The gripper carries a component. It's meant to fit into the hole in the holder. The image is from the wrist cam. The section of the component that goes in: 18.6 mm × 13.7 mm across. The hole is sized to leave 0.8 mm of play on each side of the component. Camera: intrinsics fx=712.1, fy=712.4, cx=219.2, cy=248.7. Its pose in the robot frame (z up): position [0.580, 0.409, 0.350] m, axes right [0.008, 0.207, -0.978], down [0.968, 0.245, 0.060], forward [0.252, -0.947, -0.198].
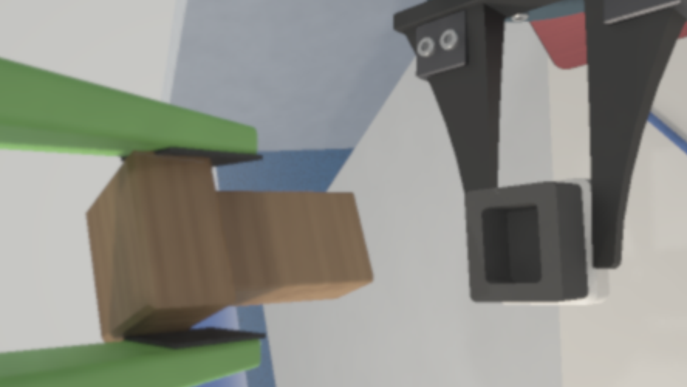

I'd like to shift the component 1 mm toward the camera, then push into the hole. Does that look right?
No. Tilt the component's back end 11.5° toward the camera, pivoting on its tip. Twist it 15.8° clockwise, as seen from its back end. Then make that move, and guide it straight in.
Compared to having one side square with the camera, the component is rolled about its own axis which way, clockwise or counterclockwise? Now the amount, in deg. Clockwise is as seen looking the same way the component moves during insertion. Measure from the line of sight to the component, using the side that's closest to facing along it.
counterclockwise, 17.8°
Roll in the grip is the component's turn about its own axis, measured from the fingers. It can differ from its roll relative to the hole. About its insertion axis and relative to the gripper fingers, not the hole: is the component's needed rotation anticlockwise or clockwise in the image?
clockwise
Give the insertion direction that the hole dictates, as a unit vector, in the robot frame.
[0.15, -0.44, -0.89]
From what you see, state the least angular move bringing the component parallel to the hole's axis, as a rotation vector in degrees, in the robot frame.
[-11, -3, 0]
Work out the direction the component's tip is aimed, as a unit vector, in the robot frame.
[0.10, -0.26, -0.96]
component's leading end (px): [343, 246]
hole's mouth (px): [510, 244]
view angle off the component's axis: 52.7°
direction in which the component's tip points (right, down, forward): [0.89, -0.03, 0.46]
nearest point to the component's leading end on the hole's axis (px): [346, 247]
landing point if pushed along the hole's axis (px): [507, 243]
